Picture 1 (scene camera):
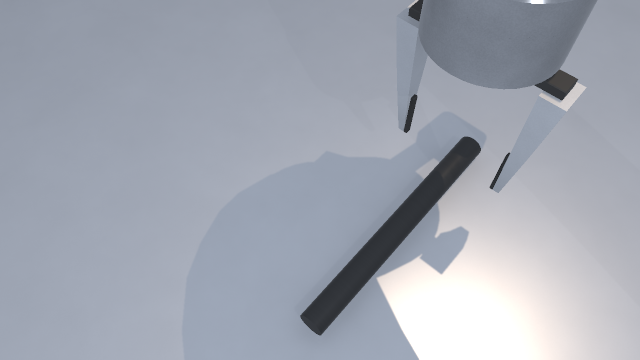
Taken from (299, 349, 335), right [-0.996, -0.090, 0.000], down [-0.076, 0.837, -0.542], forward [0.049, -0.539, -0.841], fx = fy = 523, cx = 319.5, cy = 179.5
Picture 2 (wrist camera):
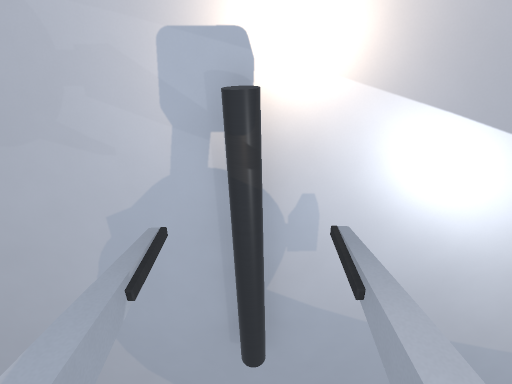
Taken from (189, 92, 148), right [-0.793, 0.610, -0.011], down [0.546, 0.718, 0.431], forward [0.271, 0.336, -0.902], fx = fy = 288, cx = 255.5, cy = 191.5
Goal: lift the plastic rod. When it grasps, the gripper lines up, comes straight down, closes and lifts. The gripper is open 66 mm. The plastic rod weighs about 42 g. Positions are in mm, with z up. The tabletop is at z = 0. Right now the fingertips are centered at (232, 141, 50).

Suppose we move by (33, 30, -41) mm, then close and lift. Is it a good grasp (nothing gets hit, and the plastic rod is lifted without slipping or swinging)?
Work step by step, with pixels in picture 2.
Open fingertips: (183, 255) and (293, 254)
Their height above the table: 9 mm
Way in: clear.
The fingers overlap it by 9 mm from their tips.
Width at the pads: 17 mm
Once gripped, the pads press on it head-on.
Weight: about 42 g
Center of mass: (248, 252), 2 mm horizontally from the middle of where it's gripped
The pads can hold that.
Answer: Yes

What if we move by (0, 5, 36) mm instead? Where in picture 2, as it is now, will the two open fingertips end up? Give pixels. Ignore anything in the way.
(146, 308) and (366, 307)

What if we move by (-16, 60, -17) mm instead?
(282, 275) and (411, 274)

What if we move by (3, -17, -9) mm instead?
(139, 196) and (297, 195)

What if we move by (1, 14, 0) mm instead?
(189, 254) and (345, 253)

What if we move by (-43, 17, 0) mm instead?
(277, 204) and (449, 203)

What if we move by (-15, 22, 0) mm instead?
(230, 249) and (388, 248)

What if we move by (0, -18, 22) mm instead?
(107, 230) and (315, 229)

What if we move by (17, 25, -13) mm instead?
(187, 267) and (321, 266)
